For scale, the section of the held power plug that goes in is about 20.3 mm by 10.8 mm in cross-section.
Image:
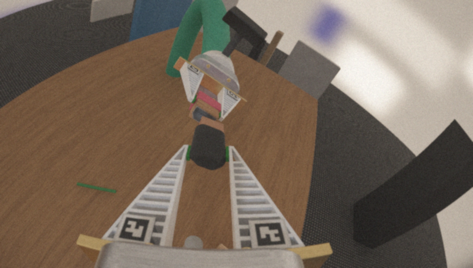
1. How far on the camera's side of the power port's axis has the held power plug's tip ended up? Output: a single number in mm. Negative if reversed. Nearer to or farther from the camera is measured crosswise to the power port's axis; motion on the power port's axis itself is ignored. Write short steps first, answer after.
Tip at (210, 125), power port at (203, 117)
Gap along the axis ≈ 6.6 mm
Pushed straight in, it lands at (211, 121)
Its miss has a component of 3.0 px away from the camera
Scale that way ≈ 0.99 px/mm
Offset = 3.0 / 0.99 = 3.0 mm
Answer: -3.0
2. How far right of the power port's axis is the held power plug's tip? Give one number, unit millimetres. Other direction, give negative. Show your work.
Tip at (210, 125), power port at (203, 117)
Gap along the axis ≈ 6.6 mm
Pushed straight in, it lands at (211, 121)
Its miss has a component of 8.2 px right
Scale that way ≈ 1.1 px/mm
Offset = 8.2 / 1.1 = 7.5 mm
Answer: 7.5
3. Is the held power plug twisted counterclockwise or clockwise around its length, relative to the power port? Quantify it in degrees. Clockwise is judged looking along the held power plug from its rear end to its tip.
counterclockwise, 11°
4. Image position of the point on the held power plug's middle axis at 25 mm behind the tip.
(209, 139)
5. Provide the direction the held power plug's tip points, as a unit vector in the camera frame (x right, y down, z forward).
[-0.06, -0.49, 0.87]
